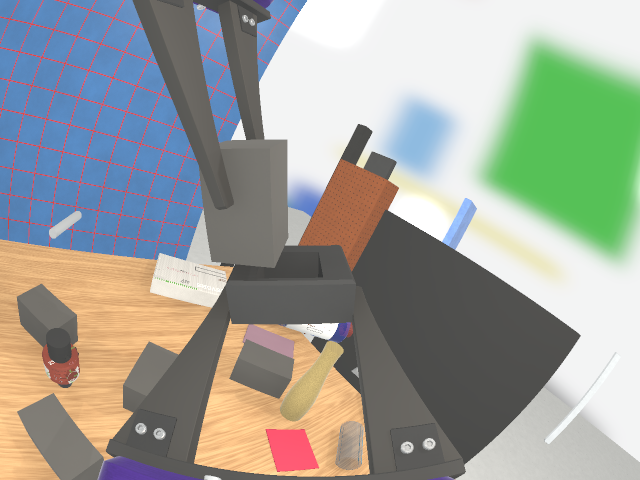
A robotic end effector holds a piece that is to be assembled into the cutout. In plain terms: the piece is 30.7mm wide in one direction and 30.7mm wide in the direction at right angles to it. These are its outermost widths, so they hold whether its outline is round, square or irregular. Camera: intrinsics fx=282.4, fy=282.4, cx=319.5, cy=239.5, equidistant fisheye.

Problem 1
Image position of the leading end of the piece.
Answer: (252, 248)
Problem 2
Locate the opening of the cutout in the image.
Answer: (290, 263)
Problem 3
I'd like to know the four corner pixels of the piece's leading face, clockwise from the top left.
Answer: (234, 233), (288, 237), (274, 268), (211, 261)
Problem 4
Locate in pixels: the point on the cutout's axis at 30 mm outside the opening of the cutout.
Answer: (288, 206)
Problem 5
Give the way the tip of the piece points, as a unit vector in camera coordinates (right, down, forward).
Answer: [-0.03, 0.90, 0.44]
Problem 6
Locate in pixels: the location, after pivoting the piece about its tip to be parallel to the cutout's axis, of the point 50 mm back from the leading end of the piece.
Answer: (247, 145)
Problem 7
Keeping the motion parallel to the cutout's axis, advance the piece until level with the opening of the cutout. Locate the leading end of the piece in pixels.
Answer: (253, 265)
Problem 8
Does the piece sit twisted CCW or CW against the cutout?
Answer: It sits twisted 10° CW.
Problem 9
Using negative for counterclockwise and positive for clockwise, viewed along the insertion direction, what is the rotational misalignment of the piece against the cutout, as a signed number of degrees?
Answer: +10°
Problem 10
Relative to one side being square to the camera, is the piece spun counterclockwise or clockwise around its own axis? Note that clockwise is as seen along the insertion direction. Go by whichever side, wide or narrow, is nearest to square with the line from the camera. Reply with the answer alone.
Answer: Clockwise
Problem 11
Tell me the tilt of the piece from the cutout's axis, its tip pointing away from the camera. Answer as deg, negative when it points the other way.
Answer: 6
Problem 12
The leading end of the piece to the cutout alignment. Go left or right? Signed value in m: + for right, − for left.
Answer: 0.019
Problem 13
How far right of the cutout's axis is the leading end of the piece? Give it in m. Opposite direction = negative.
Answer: -0.019
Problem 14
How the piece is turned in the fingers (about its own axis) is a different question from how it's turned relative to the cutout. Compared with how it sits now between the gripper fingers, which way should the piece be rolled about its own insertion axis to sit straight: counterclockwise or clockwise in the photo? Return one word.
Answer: clockwise
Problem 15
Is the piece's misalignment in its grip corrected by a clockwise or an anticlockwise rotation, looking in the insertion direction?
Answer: Clockwise
